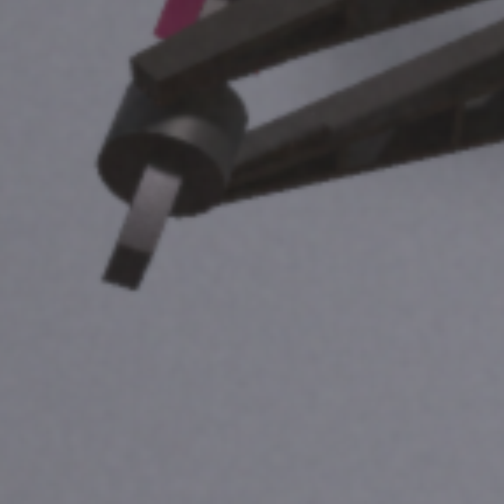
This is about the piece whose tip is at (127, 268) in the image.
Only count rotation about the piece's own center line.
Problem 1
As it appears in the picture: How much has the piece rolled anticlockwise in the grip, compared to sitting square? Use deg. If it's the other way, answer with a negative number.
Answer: -16
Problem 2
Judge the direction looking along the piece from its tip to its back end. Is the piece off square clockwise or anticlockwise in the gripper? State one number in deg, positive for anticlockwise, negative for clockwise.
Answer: -16
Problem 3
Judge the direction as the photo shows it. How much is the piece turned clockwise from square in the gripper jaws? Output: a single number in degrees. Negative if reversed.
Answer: 16
